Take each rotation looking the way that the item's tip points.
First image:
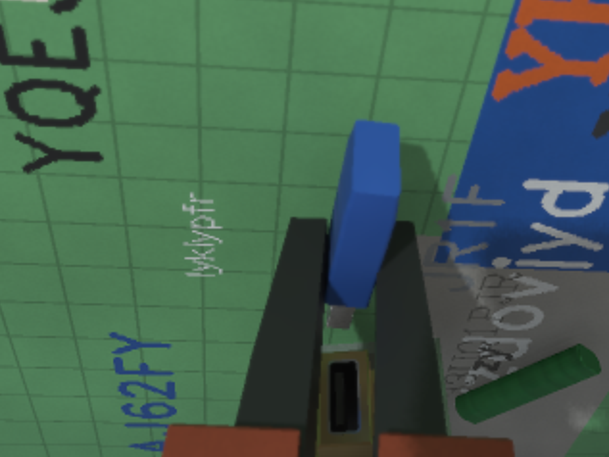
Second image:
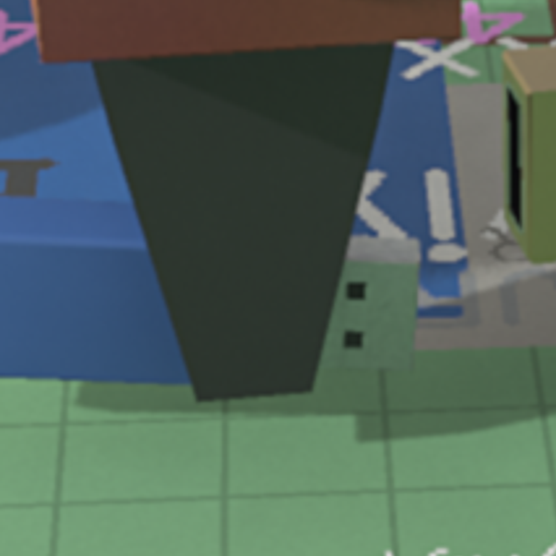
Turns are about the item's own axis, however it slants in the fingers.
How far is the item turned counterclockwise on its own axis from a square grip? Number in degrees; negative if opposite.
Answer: 0
